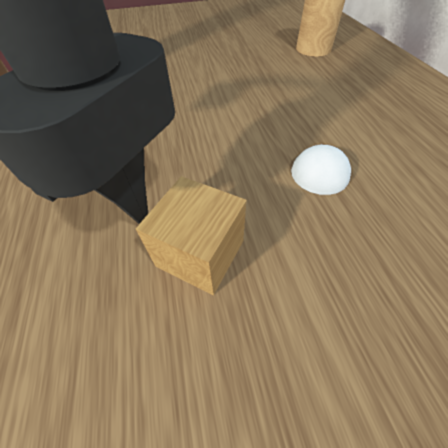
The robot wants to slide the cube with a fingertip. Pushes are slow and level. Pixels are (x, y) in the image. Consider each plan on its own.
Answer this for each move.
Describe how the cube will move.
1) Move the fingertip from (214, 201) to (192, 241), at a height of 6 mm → It slides, and turns counterclockwise by about 25° (seen from above).
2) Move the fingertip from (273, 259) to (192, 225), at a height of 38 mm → It slides along with almost no turn.
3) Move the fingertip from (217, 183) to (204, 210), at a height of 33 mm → It slides along with almost no turn.
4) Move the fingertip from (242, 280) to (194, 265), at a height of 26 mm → It slides, and turns clockwise by about 15° (seen from above).
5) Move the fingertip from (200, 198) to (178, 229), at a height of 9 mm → It slides, and turns counterclockwise by about 35° (seen from above).
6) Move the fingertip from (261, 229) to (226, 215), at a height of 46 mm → It slides, and turns counterclockwise by about 5° (seen from above).
